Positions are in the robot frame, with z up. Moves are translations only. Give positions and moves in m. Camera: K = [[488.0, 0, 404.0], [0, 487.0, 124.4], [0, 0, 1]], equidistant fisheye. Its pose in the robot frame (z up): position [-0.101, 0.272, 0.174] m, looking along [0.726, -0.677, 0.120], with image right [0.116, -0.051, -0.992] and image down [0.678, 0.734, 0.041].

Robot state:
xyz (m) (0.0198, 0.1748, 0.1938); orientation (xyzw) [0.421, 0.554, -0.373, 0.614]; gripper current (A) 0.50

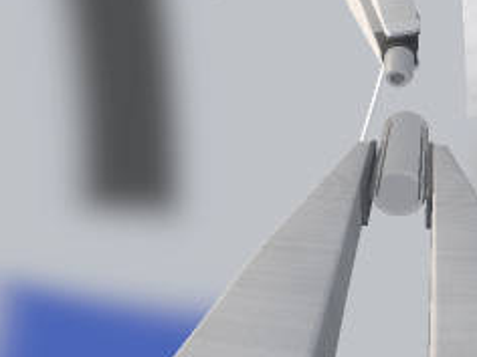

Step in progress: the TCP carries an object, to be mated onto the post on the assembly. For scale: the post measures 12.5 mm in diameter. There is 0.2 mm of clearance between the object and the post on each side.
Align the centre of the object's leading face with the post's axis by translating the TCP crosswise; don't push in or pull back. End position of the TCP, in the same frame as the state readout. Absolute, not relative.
(0.0190, 0.1748, 0.1982)
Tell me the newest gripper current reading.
0.50 A
